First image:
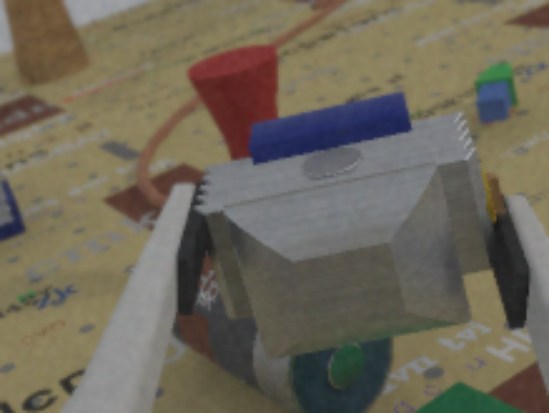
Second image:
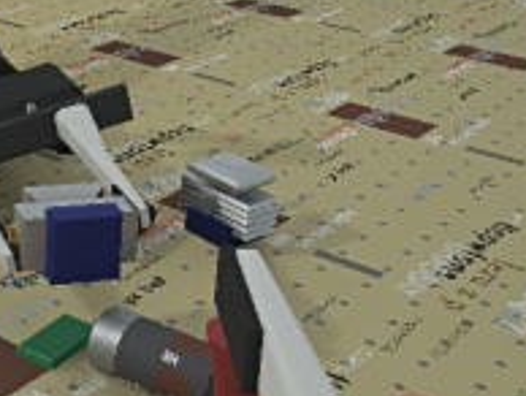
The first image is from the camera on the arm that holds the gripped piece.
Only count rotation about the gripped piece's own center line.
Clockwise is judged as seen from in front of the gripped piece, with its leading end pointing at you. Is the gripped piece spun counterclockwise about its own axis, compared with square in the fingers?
no
